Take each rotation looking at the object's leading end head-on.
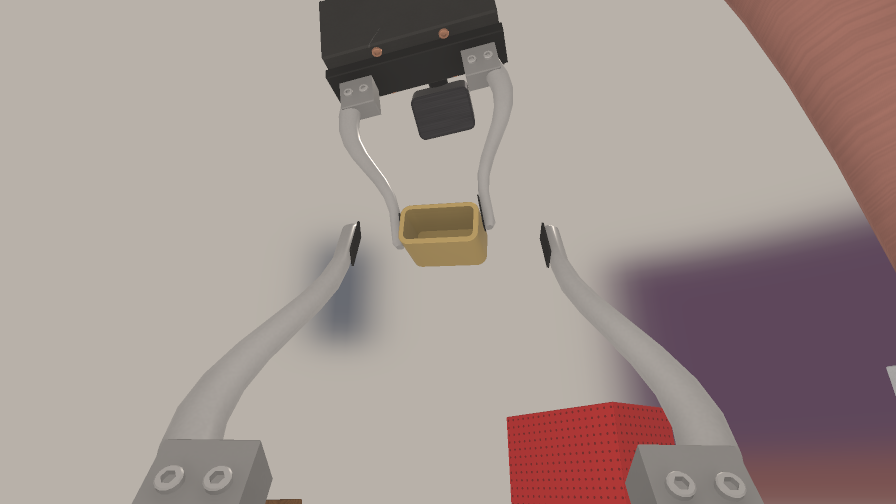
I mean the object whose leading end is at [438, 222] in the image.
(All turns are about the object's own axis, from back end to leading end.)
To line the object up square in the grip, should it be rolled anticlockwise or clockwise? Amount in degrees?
anticlockwise, 11°
